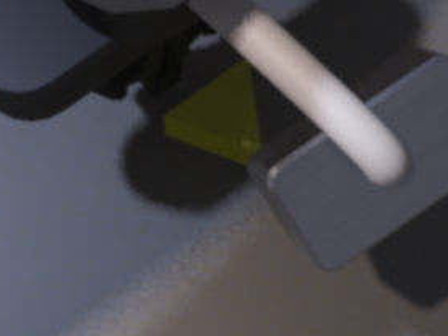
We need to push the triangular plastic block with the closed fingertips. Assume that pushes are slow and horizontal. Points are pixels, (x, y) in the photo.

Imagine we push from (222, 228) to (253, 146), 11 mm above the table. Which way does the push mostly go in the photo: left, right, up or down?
up

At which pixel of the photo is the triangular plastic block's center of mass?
(223, 117)

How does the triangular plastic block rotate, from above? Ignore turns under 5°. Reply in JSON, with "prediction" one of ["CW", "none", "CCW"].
{"prediction": "CCW"}
